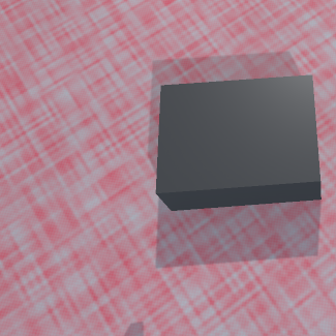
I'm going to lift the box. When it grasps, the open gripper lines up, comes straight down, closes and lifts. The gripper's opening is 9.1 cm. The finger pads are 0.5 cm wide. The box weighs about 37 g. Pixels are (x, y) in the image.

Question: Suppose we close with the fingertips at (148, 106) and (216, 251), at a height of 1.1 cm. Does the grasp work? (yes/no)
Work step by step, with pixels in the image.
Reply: Way in: clear.
The fingers overlap it by 2.1 cm from their tips.
They meet a corner or a slope.
That's too steep for friction to hold.
Answer: no
